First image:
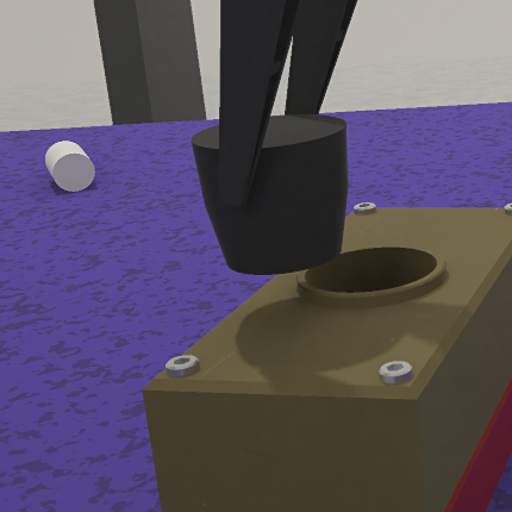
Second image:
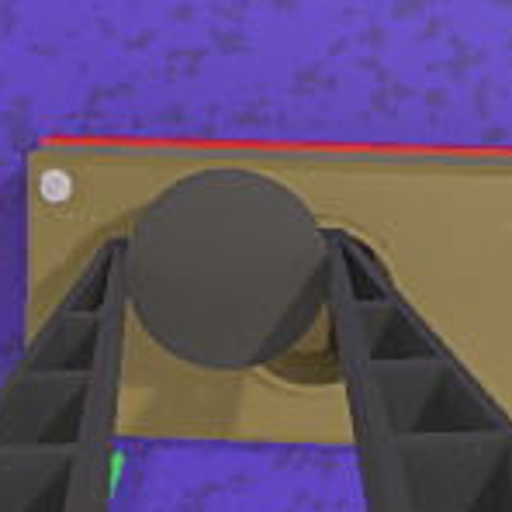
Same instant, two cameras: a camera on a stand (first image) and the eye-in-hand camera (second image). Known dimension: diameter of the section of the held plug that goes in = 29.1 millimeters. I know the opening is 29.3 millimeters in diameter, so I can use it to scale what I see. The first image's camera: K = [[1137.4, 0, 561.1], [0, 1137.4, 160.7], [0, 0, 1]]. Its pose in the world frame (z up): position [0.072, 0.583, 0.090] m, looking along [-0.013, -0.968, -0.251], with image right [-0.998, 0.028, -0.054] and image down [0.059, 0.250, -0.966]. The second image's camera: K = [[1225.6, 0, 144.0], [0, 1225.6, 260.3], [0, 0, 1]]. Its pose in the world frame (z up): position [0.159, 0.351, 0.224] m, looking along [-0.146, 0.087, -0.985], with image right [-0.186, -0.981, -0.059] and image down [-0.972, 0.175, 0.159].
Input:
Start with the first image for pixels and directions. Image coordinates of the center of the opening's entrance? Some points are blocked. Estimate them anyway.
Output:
[371, 268]

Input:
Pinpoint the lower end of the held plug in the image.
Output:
[284, 255]

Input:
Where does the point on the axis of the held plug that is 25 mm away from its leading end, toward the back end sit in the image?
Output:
[270, 139]

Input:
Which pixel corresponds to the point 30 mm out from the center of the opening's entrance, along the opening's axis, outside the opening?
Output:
[358, 138]

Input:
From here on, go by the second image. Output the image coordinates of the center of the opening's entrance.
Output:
[315, 307]

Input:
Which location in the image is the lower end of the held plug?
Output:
[225, 244]

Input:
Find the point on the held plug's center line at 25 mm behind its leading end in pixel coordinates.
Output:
[226, 268]

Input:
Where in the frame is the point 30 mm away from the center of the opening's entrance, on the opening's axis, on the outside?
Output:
[330, 345]

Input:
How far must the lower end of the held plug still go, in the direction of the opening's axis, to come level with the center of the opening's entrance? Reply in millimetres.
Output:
8.9 mm

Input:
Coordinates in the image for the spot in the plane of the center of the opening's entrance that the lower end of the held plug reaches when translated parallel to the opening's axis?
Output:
[225, 237]

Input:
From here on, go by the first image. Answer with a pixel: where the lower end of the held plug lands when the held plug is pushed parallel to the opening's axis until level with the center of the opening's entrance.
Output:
[289, 295]

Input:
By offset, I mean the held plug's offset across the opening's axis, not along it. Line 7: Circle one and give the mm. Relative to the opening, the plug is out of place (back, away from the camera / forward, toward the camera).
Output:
Forward, toward the camera, 10.3 mm

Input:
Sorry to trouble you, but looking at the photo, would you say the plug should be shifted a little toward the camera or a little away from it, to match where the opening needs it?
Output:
away

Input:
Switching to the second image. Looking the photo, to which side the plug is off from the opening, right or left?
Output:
Left

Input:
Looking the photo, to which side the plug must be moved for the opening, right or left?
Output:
Right
